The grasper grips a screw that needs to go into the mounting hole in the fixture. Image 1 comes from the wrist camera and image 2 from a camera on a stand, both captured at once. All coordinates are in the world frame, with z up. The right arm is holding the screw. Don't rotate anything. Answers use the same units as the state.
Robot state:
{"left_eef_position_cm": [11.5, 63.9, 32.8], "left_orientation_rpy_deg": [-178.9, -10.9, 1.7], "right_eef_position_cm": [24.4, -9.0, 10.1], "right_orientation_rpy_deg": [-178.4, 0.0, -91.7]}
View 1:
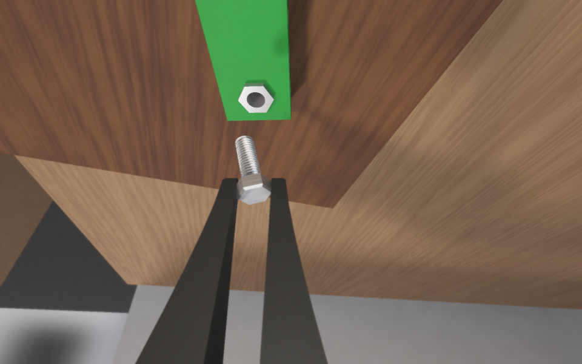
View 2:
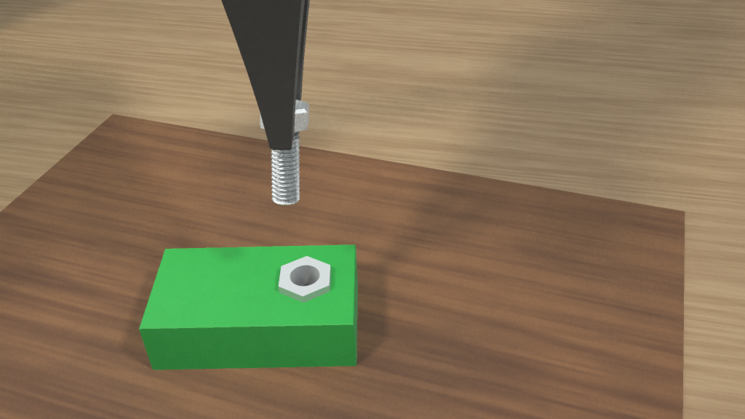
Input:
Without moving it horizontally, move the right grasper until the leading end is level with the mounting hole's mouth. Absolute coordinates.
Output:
[24.4, -9.0, 6.9]
